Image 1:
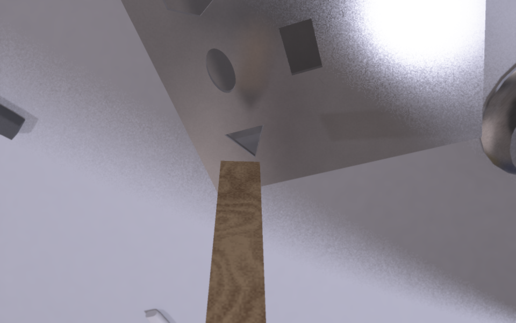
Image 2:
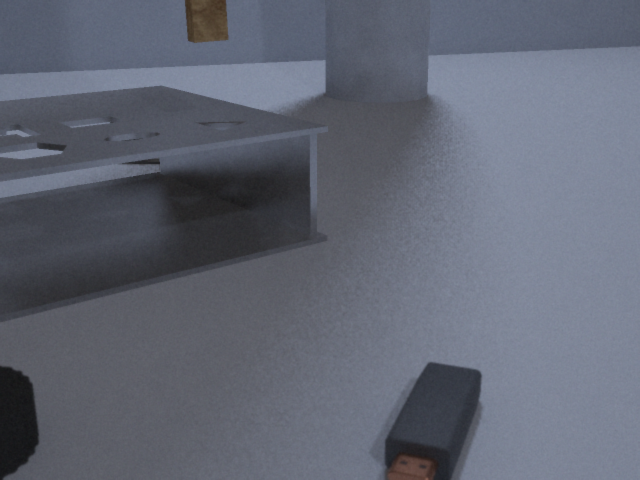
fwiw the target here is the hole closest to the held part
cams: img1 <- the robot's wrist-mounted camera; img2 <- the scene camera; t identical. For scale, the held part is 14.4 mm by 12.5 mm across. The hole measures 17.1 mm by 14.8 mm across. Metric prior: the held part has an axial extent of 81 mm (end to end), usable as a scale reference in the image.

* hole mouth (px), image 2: (221, 124)
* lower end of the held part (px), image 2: (203, 41)
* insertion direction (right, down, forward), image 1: [0.02, -0.61, 0.79]

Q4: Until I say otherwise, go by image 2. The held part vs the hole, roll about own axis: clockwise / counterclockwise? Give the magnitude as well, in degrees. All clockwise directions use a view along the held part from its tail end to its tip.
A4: 20 degrees clockwise

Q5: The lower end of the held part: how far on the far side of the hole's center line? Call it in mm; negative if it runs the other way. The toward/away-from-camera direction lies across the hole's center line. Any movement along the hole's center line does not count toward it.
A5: -3

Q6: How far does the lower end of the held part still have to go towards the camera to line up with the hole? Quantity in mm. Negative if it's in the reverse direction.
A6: -3
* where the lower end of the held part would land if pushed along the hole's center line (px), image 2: (207, 126)
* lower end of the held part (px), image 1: (240, 170)
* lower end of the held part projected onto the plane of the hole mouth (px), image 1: (244, 129)

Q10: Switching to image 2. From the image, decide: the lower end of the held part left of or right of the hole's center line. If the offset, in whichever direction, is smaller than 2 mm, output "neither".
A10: left

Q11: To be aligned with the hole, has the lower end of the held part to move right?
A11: yes
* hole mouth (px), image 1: (247, 139)

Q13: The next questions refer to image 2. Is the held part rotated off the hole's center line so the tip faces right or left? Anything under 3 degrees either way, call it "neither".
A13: neither

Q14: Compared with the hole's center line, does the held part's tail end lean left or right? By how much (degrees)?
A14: 2 degrees left
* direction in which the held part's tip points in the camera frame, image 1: [-0.02, -0.60, 0.80]
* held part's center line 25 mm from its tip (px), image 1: (238, 216)
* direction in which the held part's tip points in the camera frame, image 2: [0.03, 0.96, 0.29]
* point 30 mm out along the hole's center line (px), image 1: (244, 184)
